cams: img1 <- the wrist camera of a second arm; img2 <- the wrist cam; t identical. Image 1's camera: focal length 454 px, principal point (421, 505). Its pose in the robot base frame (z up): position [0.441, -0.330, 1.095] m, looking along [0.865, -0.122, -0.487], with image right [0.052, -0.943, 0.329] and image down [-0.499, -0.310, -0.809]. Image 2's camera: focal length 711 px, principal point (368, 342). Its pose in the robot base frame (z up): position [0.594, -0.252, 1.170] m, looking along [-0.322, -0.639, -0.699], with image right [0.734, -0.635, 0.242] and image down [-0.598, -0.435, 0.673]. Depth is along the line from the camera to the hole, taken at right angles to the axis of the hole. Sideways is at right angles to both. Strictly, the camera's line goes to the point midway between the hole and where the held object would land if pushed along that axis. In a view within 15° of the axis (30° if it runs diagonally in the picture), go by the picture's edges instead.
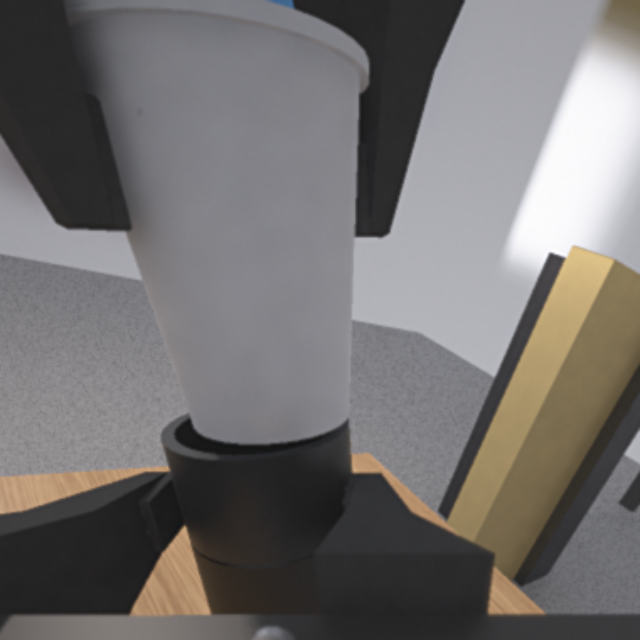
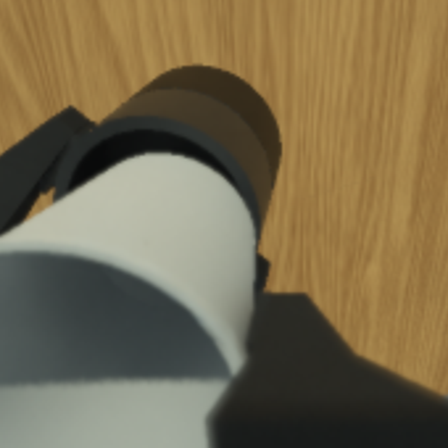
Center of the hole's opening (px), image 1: (259, 423)
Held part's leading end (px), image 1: (274, 415)
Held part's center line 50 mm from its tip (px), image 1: (230, 119)
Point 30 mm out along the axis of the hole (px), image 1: (234, 271)
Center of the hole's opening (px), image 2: (158, 219)
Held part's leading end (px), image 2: (170, 237)
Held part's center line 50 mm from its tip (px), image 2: (90, 380)
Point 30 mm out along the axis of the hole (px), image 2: (115, 288)
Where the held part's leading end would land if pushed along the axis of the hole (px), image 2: (172, 233)
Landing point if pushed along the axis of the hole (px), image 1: (275, 424)
